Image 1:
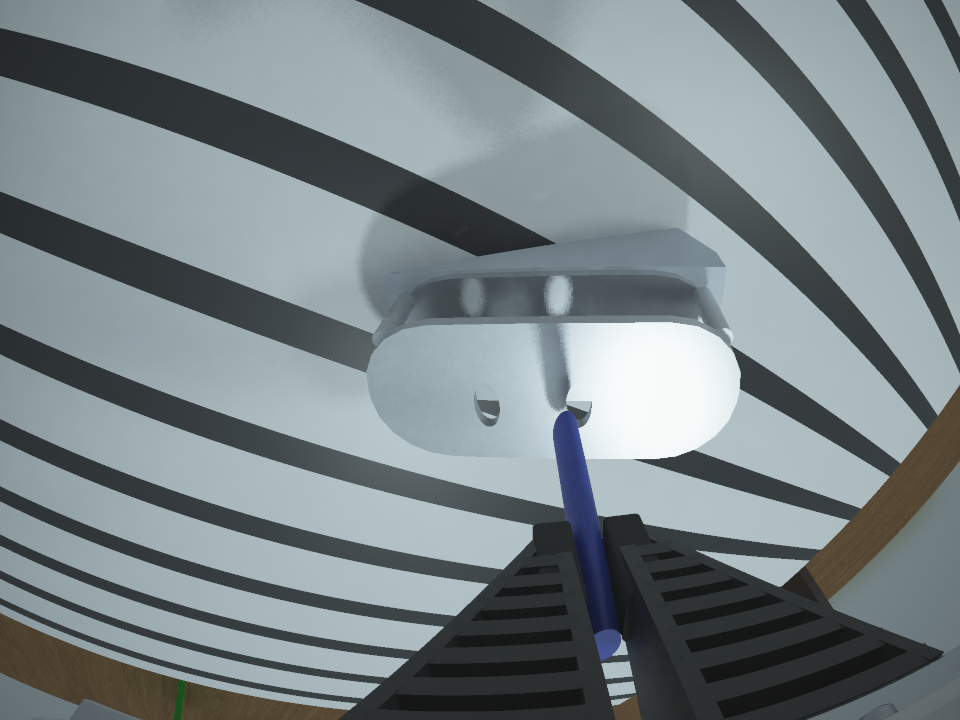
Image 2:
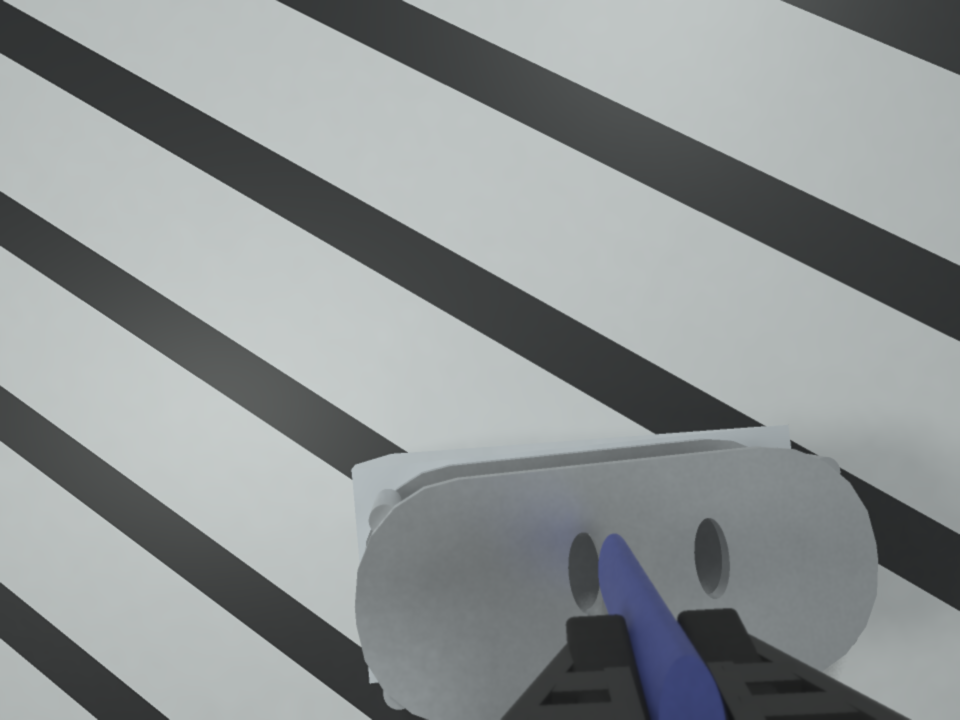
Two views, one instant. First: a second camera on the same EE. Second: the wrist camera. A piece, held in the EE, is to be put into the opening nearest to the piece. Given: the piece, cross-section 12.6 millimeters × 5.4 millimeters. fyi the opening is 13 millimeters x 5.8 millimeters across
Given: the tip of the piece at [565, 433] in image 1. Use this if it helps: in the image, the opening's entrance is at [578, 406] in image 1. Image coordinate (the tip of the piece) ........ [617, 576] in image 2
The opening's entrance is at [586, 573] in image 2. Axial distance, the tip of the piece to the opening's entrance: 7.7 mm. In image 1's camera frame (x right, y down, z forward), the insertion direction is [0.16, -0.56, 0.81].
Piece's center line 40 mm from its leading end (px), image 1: [595, 601]
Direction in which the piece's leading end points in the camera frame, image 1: [0.01, -0.55, 0.84]
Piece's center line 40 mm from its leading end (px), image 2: [672, 690]
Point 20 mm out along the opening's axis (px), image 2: [623, 610]
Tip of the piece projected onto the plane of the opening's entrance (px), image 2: [603, 563]
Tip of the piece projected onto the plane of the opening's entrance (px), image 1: [566, 410]

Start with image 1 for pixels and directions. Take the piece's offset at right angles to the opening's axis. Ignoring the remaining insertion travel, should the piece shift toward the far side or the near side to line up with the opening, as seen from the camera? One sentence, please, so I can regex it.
It should shift toward the near side.

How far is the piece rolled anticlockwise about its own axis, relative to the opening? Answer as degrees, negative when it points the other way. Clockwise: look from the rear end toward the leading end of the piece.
-1

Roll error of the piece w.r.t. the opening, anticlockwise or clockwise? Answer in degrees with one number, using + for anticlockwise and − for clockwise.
-1

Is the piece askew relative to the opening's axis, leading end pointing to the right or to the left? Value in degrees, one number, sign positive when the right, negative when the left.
-9

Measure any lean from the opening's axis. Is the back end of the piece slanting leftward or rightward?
It slants rightward.

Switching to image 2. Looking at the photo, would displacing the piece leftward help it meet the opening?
Yes

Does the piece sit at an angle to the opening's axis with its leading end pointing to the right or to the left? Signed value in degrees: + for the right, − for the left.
9
